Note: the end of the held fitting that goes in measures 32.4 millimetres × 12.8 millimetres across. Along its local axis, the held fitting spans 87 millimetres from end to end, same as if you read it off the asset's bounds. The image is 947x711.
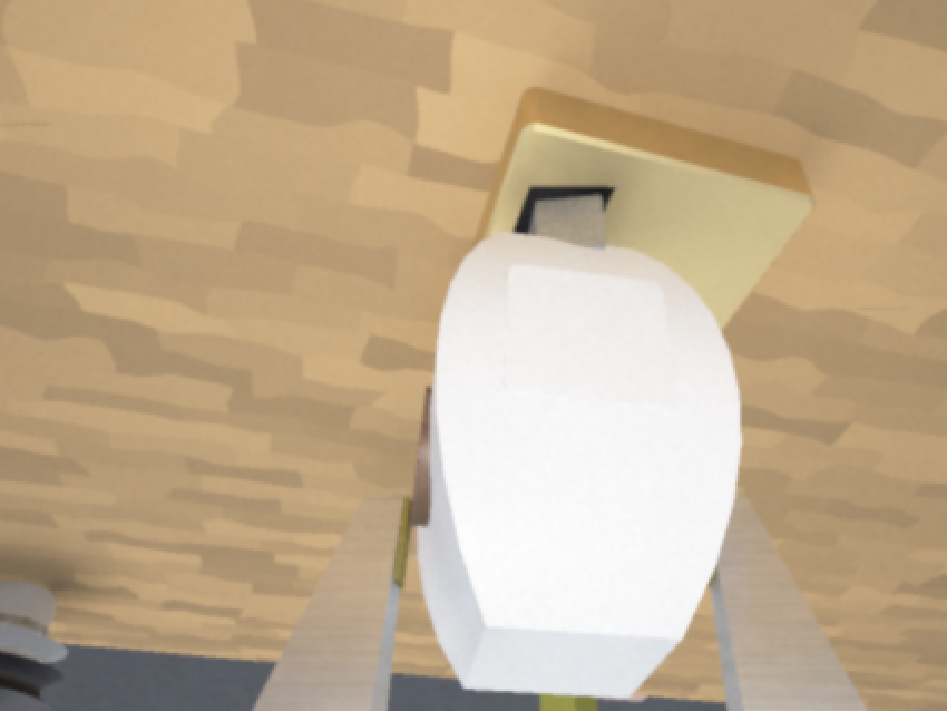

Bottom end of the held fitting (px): (554, 246)
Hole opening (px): (548, 243)
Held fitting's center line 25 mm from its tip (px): (556, 333)
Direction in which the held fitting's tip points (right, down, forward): [0.00, -0.74, 0.67]
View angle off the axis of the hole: 43°
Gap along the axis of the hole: 1.1 mm
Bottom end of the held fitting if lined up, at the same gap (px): (548, 247)
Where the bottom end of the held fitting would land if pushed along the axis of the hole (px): (554, 243)

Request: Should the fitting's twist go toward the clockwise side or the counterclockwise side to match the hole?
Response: clockwise

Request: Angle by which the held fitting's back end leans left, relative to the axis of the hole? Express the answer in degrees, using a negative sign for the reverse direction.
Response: 0

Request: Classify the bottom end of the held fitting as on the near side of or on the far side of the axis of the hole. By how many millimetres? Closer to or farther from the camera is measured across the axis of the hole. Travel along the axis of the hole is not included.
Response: 0.1 mm to the near side
